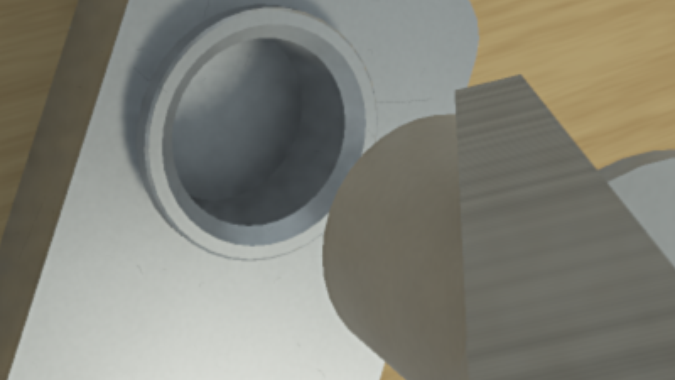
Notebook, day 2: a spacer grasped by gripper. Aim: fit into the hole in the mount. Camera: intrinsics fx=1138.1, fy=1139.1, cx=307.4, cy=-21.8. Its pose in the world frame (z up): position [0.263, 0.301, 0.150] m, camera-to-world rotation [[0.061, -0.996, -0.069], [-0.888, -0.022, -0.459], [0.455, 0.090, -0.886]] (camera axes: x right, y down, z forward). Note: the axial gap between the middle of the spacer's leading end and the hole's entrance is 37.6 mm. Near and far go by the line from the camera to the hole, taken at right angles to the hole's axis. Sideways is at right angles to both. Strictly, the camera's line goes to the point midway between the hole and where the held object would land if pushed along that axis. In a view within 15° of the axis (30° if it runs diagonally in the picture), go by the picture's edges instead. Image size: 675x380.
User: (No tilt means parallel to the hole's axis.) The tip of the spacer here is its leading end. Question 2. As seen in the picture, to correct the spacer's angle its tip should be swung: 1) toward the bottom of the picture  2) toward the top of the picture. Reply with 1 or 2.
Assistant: 1
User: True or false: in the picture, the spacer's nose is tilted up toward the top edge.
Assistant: True
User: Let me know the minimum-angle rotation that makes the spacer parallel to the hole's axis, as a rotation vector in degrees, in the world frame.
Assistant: [2, 2, 0]
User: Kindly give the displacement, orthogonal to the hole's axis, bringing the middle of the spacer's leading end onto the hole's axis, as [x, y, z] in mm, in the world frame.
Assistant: [1.8, 0.1, 0.0]
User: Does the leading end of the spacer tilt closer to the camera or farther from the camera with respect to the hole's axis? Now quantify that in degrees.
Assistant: farther, 1°
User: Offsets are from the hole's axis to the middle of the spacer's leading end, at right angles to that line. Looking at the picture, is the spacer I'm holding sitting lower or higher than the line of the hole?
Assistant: lower
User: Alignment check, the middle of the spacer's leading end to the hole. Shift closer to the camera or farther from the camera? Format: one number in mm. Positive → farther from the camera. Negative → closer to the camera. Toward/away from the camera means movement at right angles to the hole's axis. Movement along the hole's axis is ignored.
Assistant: -0.9
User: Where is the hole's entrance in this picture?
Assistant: (268, 135)
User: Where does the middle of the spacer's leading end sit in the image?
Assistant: (434, 236)
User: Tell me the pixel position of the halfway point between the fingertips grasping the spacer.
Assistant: (540, 297)
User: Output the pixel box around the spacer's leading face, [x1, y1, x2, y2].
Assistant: [322, 115, 537, 356]
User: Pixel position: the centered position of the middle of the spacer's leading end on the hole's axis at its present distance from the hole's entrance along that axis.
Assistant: (434, 218)
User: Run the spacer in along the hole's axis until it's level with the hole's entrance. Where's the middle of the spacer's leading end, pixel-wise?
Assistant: (268, 149)
